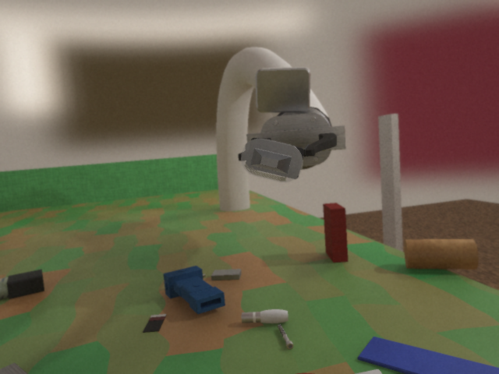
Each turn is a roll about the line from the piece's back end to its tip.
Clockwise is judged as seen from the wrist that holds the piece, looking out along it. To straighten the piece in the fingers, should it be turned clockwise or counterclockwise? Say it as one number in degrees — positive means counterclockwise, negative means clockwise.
-17
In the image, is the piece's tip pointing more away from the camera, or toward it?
toward
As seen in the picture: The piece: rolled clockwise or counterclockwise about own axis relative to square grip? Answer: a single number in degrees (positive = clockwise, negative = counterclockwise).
17
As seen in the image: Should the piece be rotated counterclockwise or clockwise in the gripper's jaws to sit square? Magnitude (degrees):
counterclockwise, 17°
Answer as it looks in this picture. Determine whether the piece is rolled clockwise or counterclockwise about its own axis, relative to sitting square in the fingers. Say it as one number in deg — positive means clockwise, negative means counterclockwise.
17
